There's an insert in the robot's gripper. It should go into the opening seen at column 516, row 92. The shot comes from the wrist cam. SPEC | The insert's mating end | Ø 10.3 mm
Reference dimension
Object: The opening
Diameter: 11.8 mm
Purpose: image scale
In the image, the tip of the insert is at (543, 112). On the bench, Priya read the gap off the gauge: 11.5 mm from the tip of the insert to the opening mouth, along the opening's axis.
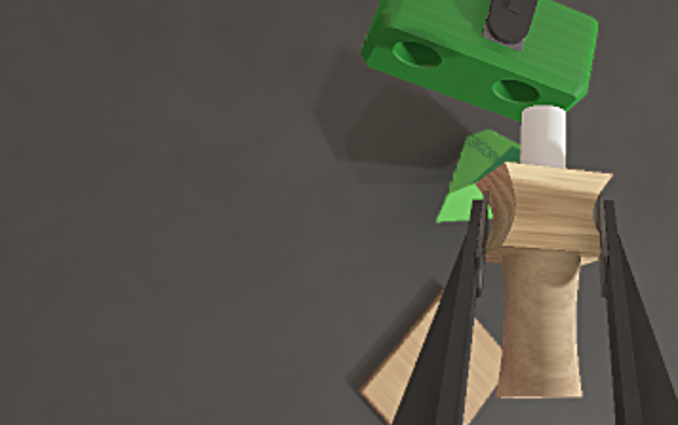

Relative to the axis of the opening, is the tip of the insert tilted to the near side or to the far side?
Near side

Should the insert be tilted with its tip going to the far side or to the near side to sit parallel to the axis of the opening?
Far side

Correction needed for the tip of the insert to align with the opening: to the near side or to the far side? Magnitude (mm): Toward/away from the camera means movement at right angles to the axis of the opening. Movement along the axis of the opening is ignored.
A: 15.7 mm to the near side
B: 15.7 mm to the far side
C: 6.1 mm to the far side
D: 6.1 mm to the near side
B

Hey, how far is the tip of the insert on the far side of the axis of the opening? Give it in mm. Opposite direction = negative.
-15.7

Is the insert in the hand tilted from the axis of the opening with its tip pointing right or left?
Left

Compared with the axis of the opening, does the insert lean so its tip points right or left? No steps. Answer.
Left

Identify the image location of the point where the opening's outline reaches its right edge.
(538, 97)

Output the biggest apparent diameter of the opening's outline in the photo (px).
45

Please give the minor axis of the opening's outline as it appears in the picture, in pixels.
21

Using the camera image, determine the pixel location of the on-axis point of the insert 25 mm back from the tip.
(541, 223)

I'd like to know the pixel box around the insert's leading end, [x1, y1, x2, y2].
[522, 105, 564, 118]

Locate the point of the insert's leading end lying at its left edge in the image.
(523, 111)

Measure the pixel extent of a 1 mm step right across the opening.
3.9

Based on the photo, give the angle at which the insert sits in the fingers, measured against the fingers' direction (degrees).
38

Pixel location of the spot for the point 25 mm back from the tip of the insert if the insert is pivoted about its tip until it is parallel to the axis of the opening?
(521, 217)

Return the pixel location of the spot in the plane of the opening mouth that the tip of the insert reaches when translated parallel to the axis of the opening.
(552, 69)
